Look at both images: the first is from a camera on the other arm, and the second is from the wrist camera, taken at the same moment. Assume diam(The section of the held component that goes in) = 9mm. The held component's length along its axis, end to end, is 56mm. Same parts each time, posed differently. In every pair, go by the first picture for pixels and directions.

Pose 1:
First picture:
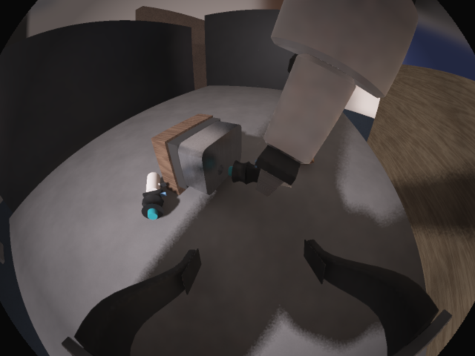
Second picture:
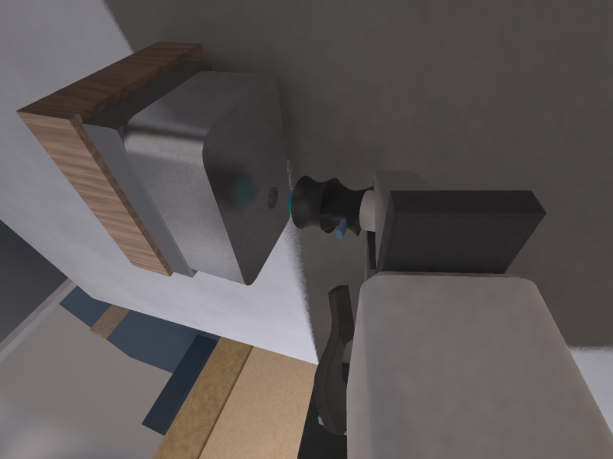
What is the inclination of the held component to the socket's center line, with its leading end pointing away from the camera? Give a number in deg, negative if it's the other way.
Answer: -4
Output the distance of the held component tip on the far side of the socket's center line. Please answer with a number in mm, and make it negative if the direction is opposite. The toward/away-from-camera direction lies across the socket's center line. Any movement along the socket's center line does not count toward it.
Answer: +0.3
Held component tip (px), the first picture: [229, 170]

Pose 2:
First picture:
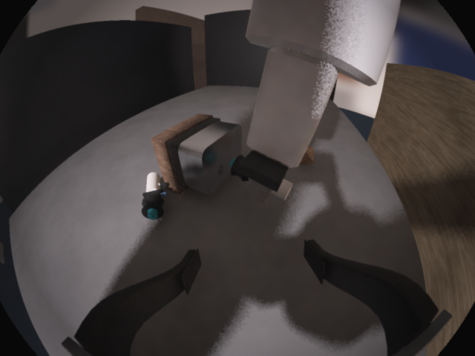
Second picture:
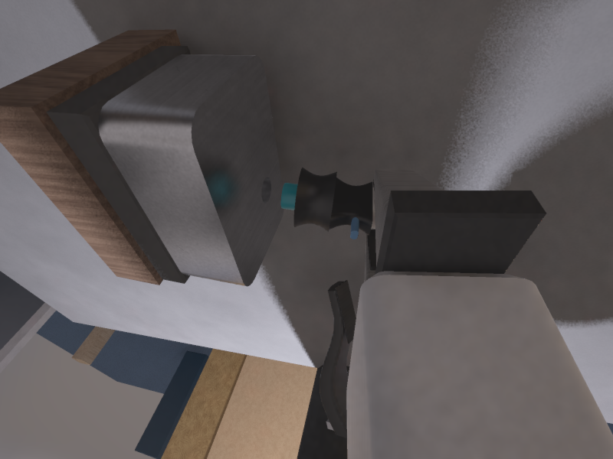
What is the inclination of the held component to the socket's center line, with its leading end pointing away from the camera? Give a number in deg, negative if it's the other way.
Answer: +1
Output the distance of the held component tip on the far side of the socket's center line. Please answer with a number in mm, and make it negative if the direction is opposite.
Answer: -1.0
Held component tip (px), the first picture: [232, 162]
